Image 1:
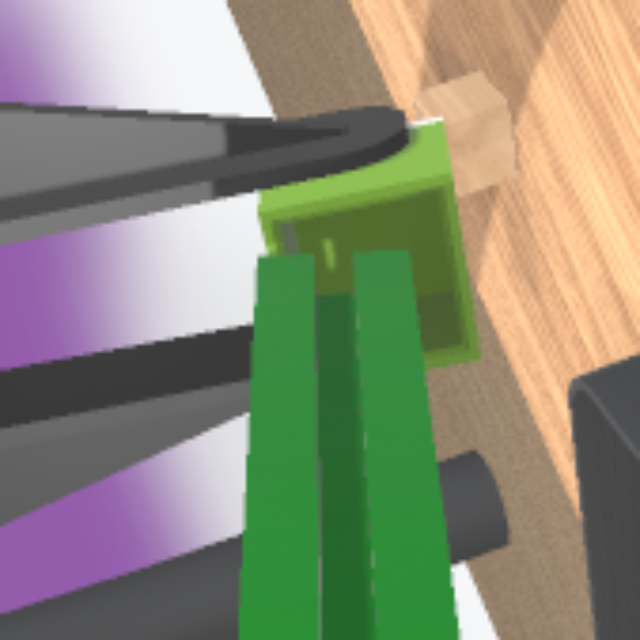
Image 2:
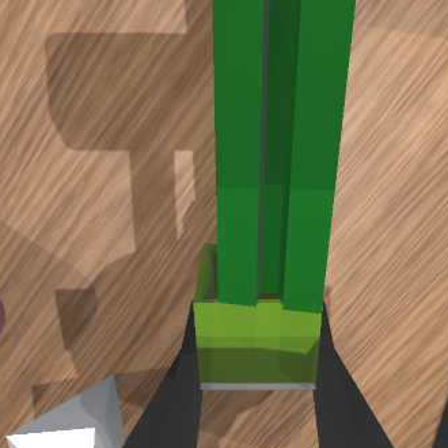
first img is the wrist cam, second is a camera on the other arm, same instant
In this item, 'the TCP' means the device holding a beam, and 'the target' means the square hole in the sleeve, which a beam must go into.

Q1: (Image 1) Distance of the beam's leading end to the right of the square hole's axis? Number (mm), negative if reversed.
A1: -5
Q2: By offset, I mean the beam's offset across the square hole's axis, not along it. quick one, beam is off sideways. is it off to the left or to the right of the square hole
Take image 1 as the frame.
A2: to the left
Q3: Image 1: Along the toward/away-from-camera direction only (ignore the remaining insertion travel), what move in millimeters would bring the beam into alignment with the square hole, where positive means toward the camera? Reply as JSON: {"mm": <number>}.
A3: {"mm": 5}
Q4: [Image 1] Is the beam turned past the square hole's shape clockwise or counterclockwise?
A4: clockwise
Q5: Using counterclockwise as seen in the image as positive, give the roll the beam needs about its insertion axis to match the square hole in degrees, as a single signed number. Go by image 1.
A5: 9
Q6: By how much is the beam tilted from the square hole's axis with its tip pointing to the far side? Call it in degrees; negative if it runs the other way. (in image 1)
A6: -1
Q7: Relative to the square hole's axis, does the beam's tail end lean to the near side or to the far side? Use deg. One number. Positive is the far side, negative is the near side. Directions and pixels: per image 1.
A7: 1
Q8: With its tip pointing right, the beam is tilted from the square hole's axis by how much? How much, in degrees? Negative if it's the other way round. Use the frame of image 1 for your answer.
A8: -1
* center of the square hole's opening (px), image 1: (373, 288)
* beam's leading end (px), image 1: (337, 325)
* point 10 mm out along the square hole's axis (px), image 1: (375, 319)
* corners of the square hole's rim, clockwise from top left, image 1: (278, 226), (437, 194), (463, 347), (314, 376)
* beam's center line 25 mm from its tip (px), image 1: (340, 413)
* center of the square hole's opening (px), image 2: (257, 270)
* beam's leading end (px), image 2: (276, 282)
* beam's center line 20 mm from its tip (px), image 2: (280, 189)
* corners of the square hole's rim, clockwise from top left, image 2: (212, 248), (303, 248), (310, 296), (205, 296)
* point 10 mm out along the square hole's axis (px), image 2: (257, 228)
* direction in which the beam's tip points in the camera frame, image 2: [-0.02, 0.82, 0.57]
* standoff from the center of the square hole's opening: 1 mm
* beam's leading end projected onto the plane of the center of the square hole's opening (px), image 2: (275, 284)
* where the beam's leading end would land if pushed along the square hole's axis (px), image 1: (337, 323)
